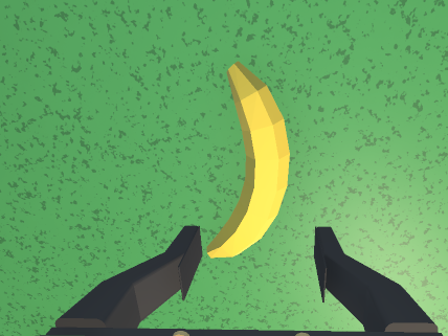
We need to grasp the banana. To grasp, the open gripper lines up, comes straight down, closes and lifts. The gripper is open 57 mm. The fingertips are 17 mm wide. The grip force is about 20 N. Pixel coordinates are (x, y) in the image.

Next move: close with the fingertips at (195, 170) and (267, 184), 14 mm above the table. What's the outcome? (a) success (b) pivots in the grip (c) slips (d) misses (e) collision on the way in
e
